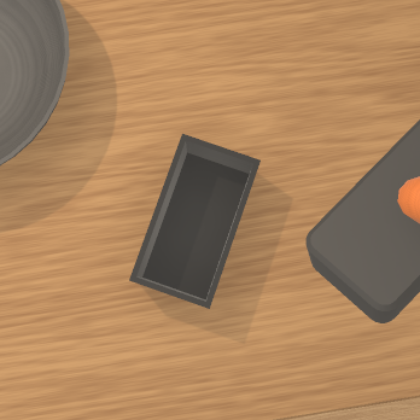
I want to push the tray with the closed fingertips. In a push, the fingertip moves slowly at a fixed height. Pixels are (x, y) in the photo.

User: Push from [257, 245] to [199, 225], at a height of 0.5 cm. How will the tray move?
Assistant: It slides along with almost no turn.

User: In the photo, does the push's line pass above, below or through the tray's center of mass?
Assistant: Through it

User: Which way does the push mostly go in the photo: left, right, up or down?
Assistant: left
